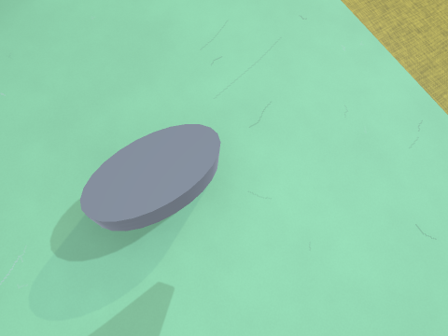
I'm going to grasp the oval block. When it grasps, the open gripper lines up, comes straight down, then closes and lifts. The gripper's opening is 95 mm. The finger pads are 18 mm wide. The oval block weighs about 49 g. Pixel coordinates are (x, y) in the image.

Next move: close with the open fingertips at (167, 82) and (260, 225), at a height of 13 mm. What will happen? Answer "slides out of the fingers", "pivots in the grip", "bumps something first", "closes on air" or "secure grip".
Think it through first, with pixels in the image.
Way in: clear.
The fingers overlap it by 13 mm from their tips.
Width at the pads: 27 mm
Once gripped, the pads press on it about 20° from head-on.
Weight: about 49 g
Center of mass: (156, 177), 31 mm horizontally from the middle of where it's gripped
The pads can hold that.
Answer: secure grip
